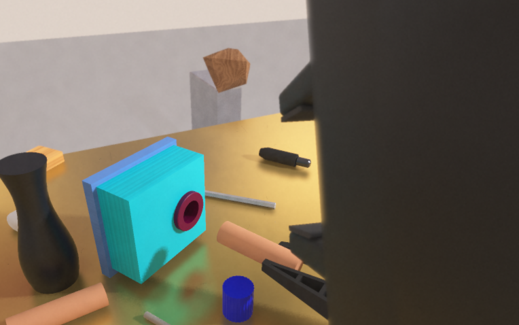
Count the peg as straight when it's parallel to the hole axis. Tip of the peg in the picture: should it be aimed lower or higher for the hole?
lower

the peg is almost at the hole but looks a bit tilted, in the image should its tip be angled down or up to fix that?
its tip should be angled down.

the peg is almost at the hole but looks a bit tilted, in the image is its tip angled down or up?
its tip is angled up.

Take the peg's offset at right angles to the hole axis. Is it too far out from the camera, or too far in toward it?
Too far in toward the camera, 5 mm.

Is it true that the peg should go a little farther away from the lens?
Yes

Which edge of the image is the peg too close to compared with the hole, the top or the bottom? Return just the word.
bottom

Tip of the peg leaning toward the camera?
Yes

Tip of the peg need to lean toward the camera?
No
